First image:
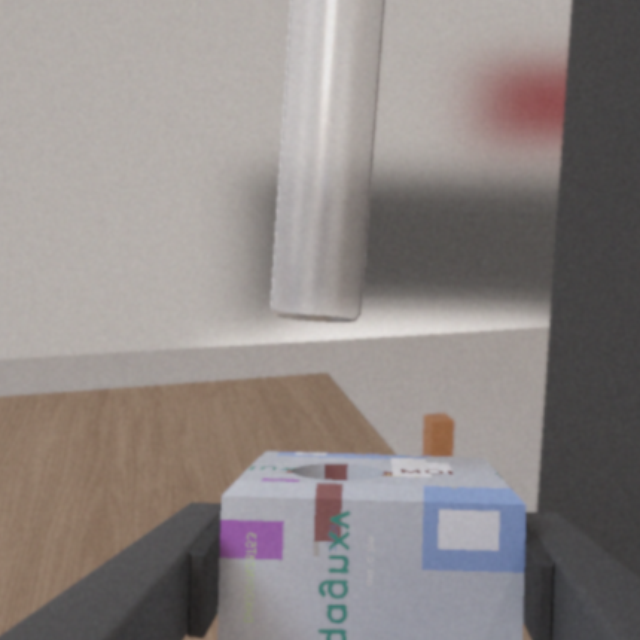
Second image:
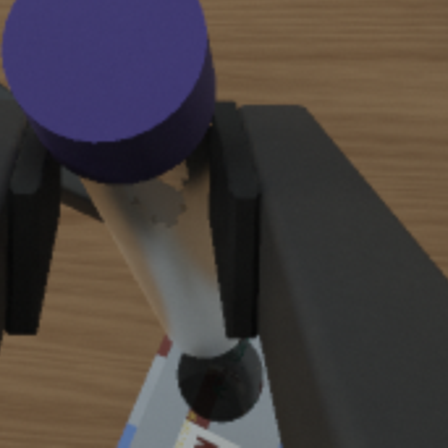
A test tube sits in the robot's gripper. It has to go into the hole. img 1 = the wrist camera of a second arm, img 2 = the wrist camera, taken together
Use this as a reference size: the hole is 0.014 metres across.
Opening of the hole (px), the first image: (338, 471)
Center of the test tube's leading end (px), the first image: (315, 318)
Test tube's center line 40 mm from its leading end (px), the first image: (336, 32)
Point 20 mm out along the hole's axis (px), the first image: (341, 339)
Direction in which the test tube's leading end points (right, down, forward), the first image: [-0.08, 0.99, 0.10]
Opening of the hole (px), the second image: (220, 375)
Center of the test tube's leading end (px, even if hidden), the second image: (205, 311)
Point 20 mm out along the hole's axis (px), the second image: (229, 355)
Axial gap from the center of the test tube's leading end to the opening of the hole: 23.1 mm
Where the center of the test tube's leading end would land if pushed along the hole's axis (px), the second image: (197, 338)
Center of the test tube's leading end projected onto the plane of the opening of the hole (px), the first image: (311, 477)
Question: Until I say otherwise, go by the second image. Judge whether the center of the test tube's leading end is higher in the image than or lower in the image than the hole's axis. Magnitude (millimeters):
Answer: Higher, 5.5 mm
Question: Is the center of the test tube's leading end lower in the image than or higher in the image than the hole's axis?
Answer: Higher
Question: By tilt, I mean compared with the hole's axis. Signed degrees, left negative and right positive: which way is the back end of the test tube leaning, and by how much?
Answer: -7°
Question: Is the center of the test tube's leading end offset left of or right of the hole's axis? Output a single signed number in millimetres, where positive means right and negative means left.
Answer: -3.6
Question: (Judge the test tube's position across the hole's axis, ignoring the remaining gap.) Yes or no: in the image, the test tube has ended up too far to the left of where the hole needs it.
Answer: Yes
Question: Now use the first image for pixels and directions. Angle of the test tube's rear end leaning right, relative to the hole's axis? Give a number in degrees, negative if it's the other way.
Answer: 2
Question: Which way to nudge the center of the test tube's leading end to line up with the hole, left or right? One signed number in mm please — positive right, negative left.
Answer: 3.9
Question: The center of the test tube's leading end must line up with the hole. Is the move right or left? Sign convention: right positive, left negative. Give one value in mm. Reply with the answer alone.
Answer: 3.9
